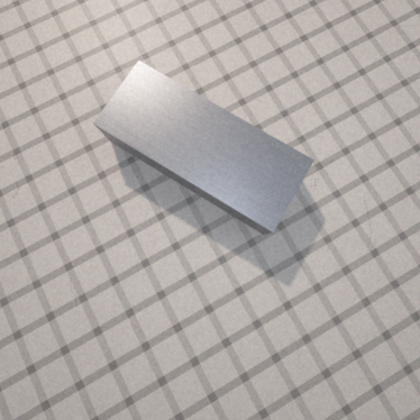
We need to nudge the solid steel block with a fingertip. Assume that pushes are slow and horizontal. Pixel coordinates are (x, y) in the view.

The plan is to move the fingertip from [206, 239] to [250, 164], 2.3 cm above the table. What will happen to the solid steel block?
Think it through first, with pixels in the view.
In the view, it goes mostly up.
The center of mass is at [202, 150]. Projected to the push's height, it's at [202, 145].
The push's line passes right of the center of mass.
Pushing up, right of the center of mass, turns it counterclockwise.
Answer: It slides, and turns counterclockwise by about 25° (seen from above).
